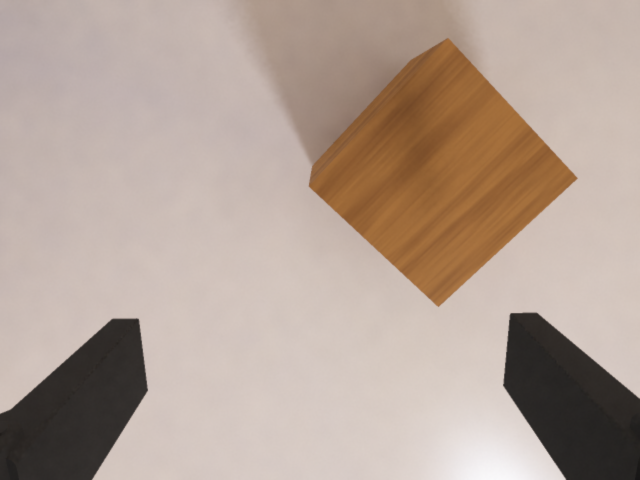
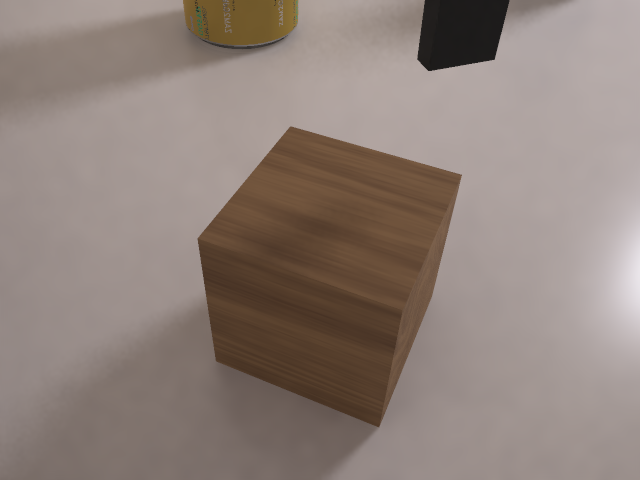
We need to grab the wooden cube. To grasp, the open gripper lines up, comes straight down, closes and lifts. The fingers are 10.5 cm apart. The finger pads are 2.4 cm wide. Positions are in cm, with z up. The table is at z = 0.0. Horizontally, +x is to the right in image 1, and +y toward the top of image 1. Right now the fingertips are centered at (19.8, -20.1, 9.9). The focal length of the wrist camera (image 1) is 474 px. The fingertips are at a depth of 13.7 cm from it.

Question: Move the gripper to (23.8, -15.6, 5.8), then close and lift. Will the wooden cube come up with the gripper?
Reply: Yes.

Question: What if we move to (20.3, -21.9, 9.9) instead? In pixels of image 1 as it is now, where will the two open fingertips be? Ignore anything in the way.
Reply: (164, 410) and (515, 405)

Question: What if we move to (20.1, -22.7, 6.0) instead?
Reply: (193, 366) and (467, 362)

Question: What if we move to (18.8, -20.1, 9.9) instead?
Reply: (109, 355) and (472, 350)

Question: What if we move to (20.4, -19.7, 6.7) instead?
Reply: (190, 299) and (489, 295)
